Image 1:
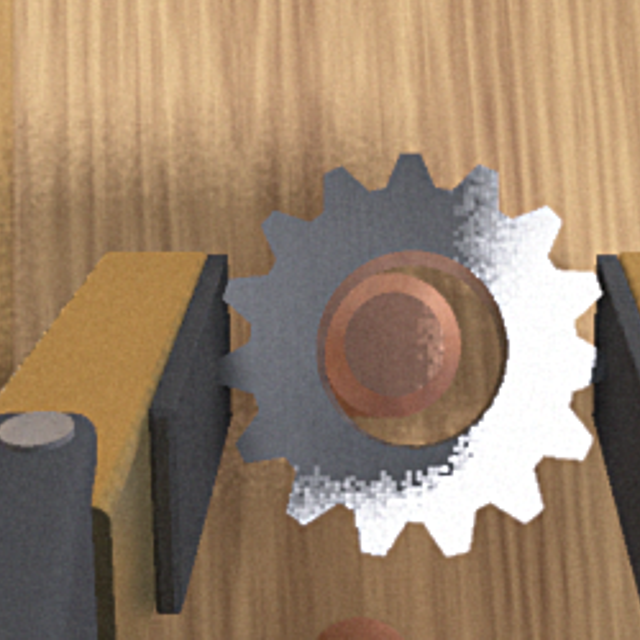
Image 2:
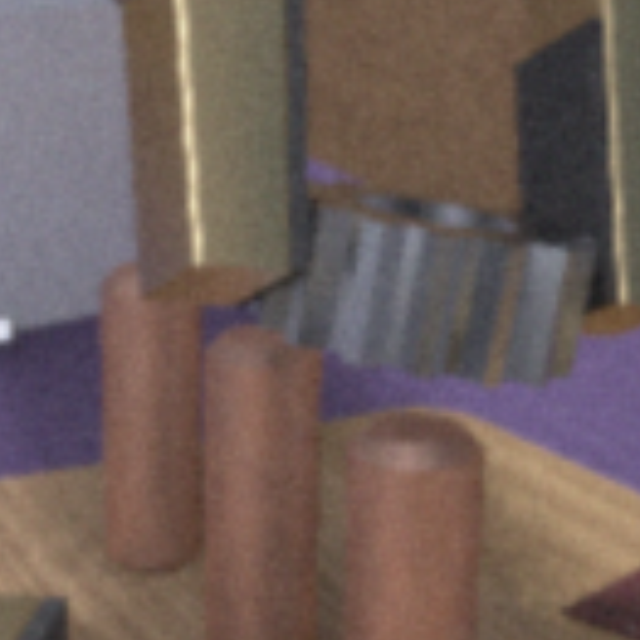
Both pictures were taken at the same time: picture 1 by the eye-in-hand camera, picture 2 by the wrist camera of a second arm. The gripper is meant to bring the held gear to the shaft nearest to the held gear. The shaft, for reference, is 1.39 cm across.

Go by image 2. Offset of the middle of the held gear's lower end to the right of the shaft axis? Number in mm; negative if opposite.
-0.8
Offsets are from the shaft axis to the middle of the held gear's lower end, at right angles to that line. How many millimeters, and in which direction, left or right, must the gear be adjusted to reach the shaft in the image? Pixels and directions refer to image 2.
0.8 mm, right
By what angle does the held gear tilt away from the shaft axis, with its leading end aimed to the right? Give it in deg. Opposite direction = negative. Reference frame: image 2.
-9
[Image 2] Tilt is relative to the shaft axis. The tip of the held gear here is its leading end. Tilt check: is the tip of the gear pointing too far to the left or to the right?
left
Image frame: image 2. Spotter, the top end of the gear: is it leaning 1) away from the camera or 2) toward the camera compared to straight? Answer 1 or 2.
1
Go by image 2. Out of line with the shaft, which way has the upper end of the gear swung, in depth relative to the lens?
Away from the lens
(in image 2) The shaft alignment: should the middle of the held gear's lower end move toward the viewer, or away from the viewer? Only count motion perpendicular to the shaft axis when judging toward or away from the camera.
Toward
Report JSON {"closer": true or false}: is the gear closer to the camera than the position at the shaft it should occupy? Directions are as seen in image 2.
{"closer": false}
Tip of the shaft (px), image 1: (394, 343)
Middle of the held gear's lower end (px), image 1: (412, 354)
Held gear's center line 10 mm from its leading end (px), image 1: (412, 349)
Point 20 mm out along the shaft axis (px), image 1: (431, 333)
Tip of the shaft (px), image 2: (417, 428)
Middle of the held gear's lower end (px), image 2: (412, 341)
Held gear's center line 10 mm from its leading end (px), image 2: (430, 244)
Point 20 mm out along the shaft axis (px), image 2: (423, 236)
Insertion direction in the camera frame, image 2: [-0.03, 0.96, 0.28]
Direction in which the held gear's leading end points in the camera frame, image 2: [-0.18, 0.96, 0.20]
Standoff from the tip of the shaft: 8.9 mm
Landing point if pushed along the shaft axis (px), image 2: (409, 424)
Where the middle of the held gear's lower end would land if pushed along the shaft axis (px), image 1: (397, 357)
